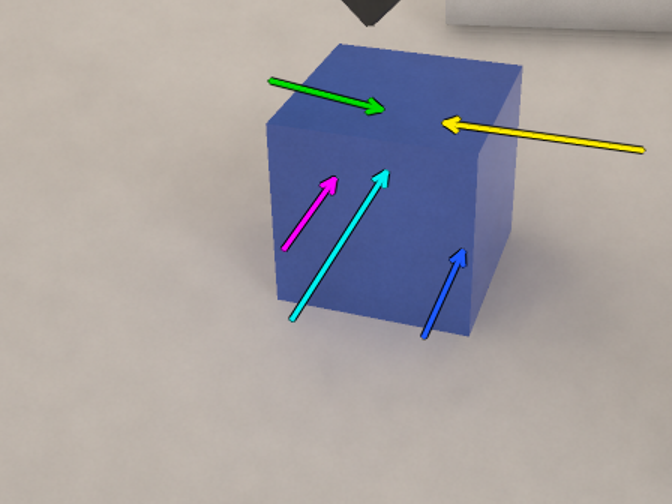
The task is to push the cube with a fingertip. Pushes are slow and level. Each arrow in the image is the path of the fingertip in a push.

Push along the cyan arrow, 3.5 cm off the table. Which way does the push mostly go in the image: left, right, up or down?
up

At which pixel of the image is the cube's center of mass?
(400, 182)

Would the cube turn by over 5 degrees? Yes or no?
No
